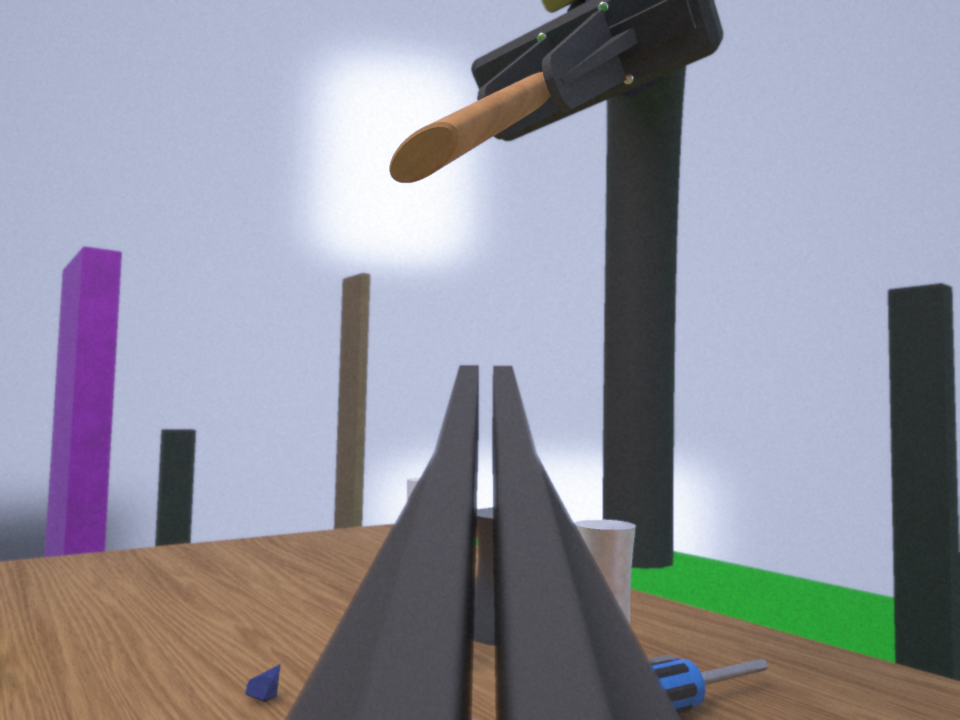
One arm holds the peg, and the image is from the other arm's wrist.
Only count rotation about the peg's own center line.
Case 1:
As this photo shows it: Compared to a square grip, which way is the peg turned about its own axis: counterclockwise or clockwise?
Counterclockwise
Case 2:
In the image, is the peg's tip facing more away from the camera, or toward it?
Toward
